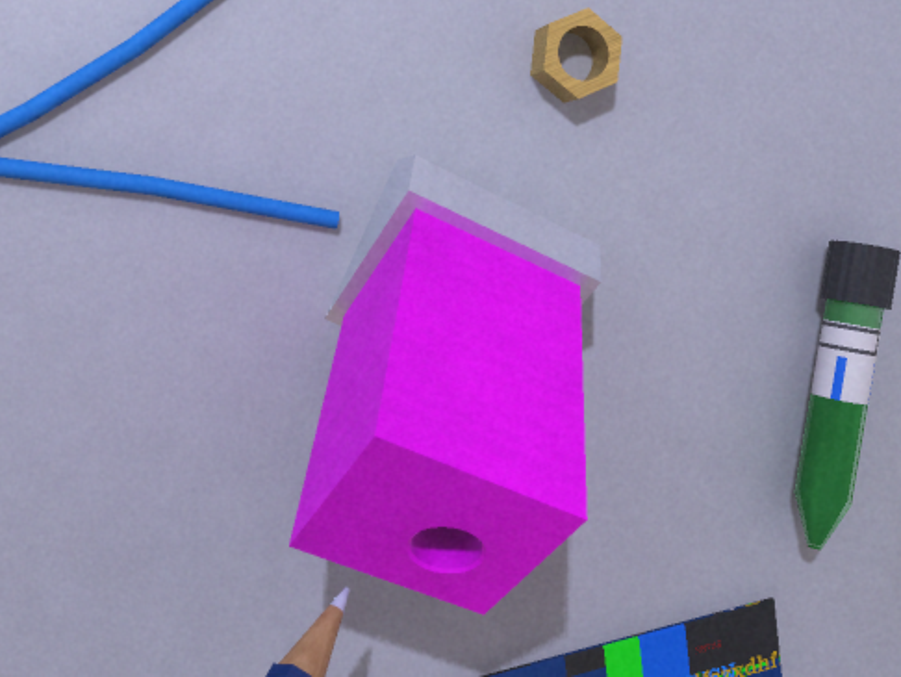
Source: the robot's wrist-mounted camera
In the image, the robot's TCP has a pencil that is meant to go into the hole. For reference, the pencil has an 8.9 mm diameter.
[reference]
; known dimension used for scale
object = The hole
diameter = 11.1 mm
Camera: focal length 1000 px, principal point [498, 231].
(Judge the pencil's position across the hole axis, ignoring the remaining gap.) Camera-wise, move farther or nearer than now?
Nearer

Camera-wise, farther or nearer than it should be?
Farther

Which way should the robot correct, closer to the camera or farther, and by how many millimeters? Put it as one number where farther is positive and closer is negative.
-13 mm

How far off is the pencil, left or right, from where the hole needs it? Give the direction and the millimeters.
14 mm left

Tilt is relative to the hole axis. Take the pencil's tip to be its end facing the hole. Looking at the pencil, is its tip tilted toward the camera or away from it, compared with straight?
toward

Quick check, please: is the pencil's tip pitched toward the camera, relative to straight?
Yes

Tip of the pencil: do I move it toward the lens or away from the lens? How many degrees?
Away from the lens, 3°

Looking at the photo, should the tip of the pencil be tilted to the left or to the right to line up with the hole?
To the left.

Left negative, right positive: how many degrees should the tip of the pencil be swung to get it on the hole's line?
-18°
